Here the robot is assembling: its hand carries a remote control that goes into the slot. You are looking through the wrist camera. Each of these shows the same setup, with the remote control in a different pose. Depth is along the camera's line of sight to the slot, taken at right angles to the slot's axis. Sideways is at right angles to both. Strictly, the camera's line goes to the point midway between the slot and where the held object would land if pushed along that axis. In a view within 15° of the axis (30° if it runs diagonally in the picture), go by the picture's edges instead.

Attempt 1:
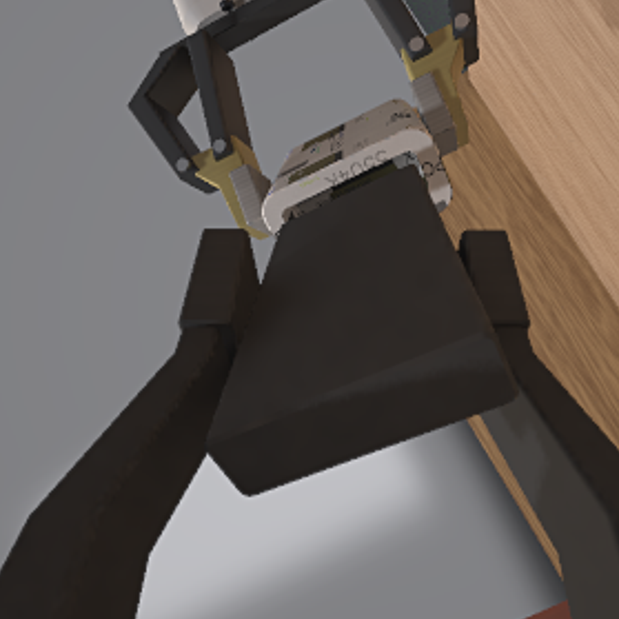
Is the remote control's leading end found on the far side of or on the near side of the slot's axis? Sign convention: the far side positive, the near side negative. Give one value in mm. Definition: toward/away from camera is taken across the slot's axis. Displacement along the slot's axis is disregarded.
0.1

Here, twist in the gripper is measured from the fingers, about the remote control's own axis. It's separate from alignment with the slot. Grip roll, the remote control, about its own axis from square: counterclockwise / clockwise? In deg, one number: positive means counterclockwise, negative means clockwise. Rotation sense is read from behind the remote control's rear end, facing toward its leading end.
26

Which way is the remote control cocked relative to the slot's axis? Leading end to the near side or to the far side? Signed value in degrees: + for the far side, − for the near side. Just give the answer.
0

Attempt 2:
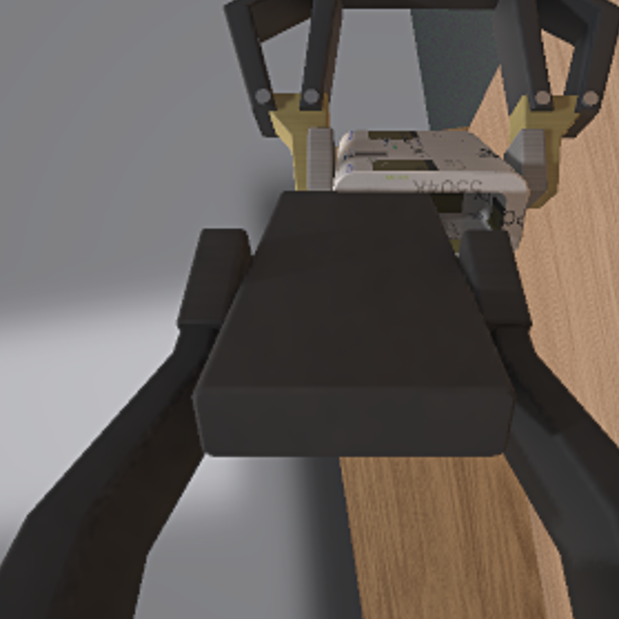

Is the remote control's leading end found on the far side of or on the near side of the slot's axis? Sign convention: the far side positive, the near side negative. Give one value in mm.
-6.7

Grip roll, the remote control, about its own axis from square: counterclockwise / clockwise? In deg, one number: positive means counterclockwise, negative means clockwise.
0

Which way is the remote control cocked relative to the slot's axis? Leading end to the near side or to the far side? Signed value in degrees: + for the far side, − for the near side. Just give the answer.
-1

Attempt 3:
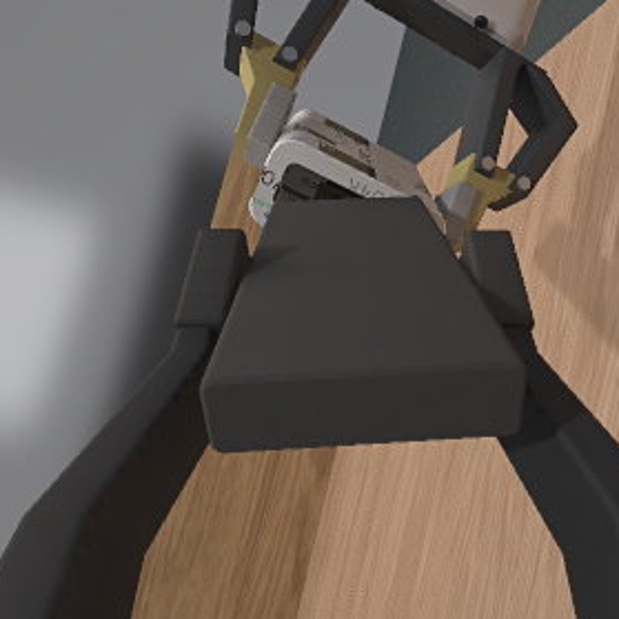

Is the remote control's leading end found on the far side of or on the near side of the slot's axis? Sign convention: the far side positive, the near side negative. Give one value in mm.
-0.3

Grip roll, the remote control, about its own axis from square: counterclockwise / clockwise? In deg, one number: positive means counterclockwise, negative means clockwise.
2

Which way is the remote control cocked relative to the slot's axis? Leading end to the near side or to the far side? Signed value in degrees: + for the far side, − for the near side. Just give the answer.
2

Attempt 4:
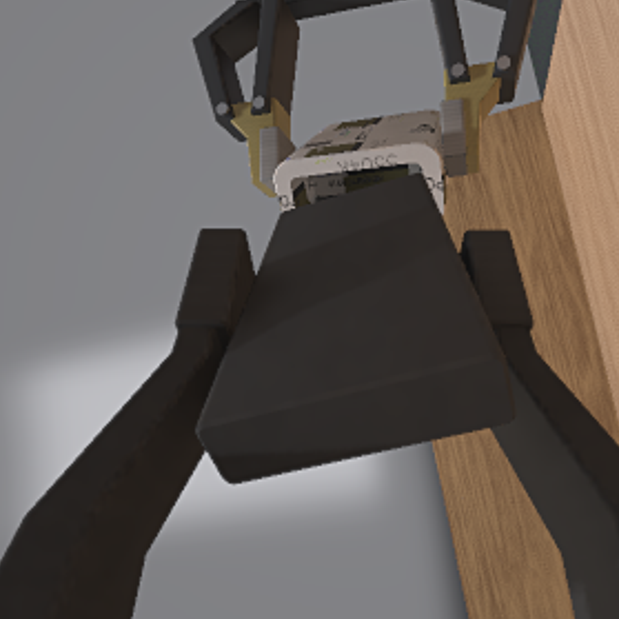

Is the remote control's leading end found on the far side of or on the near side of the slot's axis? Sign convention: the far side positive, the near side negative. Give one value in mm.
-3.9

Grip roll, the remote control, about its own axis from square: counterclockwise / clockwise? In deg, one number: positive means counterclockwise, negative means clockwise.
17

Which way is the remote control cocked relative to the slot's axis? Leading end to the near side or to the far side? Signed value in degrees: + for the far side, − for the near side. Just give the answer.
6

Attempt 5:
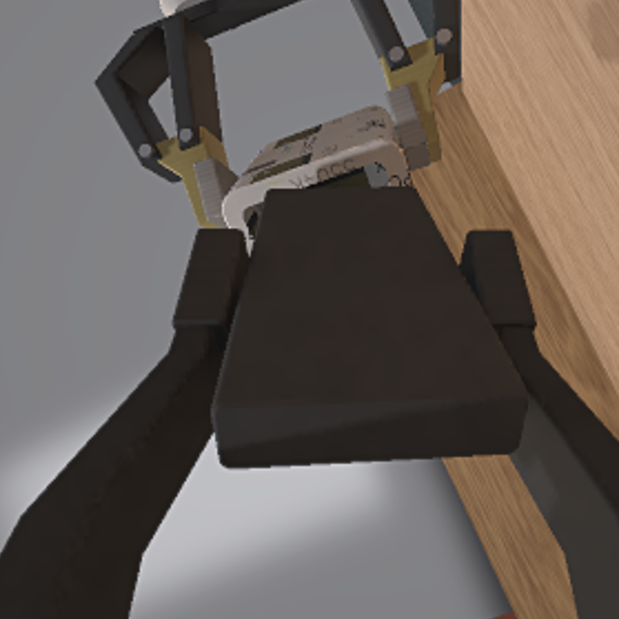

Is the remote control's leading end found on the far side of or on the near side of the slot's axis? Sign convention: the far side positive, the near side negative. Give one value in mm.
-3.2

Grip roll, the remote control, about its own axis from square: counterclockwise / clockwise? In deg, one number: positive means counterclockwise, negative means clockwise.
0

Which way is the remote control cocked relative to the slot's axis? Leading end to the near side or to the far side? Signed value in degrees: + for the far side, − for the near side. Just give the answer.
-1

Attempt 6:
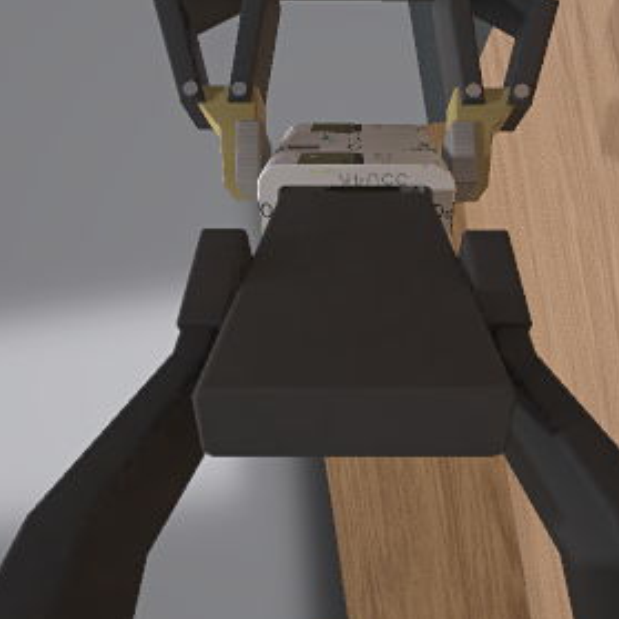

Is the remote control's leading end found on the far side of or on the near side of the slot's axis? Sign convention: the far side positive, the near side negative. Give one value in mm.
0.0

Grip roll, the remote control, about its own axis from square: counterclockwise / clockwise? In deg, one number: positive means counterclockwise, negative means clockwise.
0

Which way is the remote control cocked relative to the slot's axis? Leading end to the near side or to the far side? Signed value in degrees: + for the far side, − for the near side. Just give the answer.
0

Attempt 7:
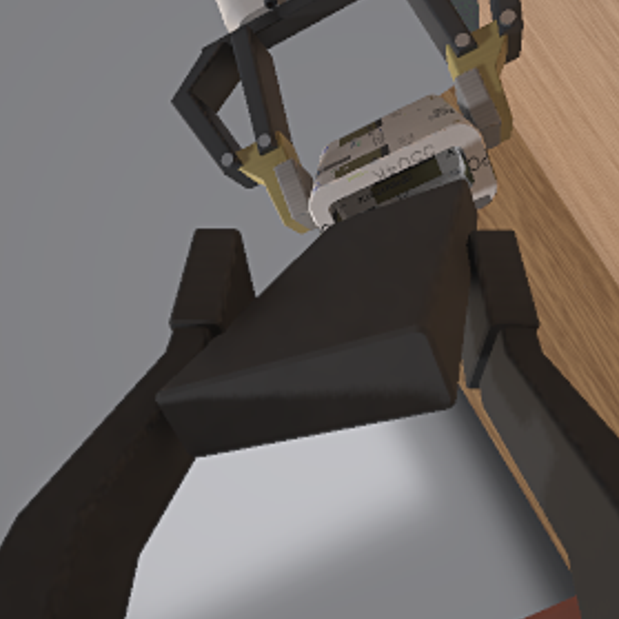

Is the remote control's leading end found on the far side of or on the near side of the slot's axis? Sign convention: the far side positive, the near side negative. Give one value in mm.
3.0

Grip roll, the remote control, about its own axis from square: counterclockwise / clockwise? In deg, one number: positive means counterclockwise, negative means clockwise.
23

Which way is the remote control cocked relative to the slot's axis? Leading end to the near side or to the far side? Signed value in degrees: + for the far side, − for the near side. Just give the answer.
7

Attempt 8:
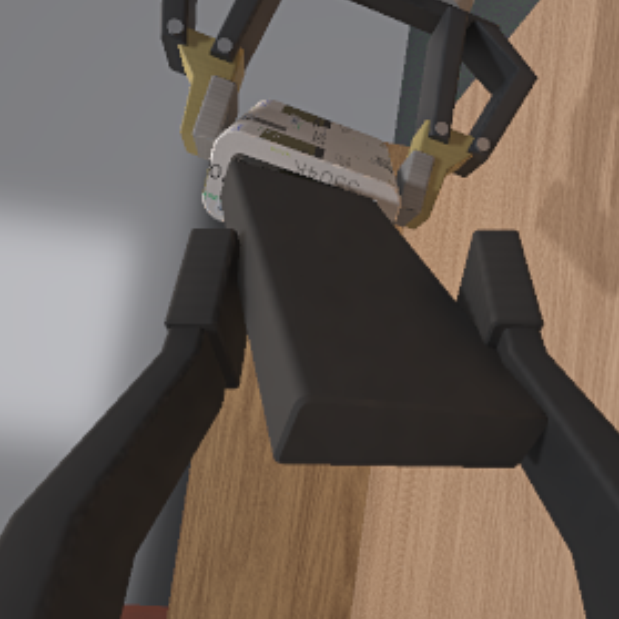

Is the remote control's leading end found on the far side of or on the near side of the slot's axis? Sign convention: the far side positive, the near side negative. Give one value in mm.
-2.6

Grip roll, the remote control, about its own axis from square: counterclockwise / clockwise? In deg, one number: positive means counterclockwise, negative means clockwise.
-21
